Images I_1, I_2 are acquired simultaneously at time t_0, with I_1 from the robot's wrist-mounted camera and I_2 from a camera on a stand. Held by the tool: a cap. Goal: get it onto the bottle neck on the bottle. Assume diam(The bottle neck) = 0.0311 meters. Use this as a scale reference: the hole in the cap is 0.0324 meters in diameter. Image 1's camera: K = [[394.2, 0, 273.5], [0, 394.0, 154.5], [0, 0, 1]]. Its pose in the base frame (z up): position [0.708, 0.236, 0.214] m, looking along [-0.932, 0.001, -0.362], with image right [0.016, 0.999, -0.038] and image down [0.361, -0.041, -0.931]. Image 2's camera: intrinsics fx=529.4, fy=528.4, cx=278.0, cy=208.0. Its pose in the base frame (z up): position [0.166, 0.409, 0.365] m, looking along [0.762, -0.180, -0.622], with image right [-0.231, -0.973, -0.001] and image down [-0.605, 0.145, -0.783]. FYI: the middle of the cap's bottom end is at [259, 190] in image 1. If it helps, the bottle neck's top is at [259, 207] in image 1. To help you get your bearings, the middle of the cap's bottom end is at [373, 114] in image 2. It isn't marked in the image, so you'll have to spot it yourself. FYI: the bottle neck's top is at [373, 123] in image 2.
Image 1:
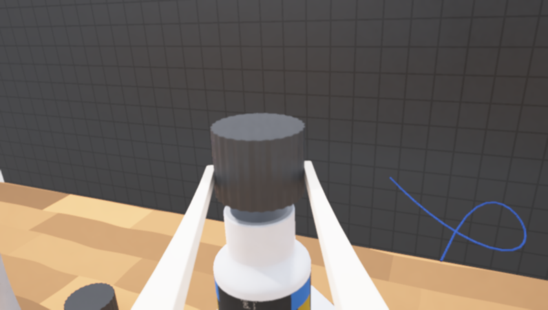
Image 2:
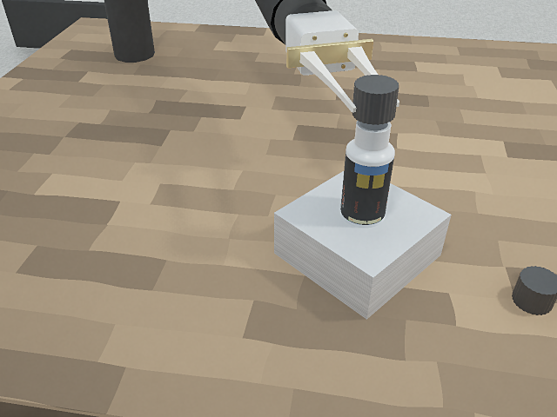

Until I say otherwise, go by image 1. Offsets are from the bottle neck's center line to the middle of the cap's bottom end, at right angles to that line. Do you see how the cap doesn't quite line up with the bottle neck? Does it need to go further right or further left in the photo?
It needs to go further left.

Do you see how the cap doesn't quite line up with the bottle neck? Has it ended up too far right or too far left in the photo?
It's ended up too far right.

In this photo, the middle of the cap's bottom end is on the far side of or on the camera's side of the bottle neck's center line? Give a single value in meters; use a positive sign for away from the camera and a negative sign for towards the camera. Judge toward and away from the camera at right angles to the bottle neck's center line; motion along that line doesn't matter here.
-0.0010

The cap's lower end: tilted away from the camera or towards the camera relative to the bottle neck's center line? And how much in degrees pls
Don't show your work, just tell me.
0°
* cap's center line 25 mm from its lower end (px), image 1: [258, 135]
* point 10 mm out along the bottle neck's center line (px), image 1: [257, 187]
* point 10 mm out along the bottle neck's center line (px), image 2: [374, 113]
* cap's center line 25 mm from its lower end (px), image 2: [376, 88]
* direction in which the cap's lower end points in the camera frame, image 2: [0.02, 0.78, 0.63]
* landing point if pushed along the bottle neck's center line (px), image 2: [372, 123]
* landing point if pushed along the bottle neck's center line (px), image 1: [260, 208]

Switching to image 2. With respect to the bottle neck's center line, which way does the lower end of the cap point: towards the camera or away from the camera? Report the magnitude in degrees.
away, 1°
